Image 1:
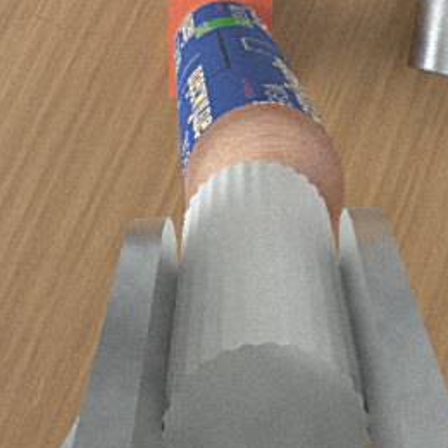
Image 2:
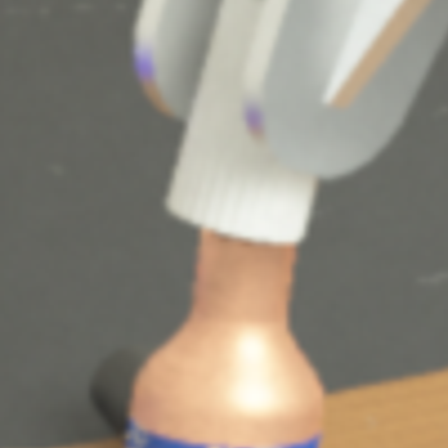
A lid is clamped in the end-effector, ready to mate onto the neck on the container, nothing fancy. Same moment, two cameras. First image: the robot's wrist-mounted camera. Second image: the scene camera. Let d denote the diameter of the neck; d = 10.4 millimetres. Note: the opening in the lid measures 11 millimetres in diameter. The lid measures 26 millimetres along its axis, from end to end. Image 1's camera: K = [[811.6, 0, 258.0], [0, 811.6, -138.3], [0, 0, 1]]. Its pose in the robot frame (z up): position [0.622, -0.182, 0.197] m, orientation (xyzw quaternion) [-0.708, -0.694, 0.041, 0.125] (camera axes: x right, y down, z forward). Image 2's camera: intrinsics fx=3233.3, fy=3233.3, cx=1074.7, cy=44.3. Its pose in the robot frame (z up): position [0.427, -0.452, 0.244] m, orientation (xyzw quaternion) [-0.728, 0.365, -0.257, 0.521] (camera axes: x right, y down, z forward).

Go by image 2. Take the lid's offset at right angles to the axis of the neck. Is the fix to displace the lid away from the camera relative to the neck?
Yes

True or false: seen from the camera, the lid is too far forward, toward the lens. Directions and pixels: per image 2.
True

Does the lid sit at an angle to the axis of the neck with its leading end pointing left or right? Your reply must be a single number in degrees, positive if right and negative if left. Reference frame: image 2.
-8

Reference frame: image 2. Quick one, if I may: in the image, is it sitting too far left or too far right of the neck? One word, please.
left

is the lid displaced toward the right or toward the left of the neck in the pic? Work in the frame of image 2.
toward the left

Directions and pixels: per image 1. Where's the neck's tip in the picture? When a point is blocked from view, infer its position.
(289, 266)

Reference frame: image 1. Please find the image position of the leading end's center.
(257, 228)

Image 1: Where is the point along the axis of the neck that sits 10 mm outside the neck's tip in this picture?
(306, 321)

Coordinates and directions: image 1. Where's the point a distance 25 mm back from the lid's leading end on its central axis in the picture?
(265, 427)

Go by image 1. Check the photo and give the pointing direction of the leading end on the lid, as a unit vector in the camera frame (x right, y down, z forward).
[-0.03, -0.13, 0.99]

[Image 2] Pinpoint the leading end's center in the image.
(234, 220)

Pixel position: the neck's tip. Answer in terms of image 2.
(249, 232)

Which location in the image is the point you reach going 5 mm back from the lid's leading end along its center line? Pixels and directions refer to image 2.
(246, 178)

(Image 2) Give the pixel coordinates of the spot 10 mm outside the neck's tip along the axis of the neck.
(259, 147)

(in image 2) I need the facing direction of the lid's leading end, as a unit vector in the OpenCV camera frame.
[-0.28, 0.95, 0.09]

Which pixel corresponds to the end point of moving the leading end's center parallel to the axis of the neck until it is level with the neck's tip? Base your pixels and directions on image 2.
(232, 242)

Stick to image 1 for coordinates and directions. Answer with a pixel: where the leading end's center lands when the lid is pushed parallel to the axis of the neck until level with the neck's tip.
(254, 217)
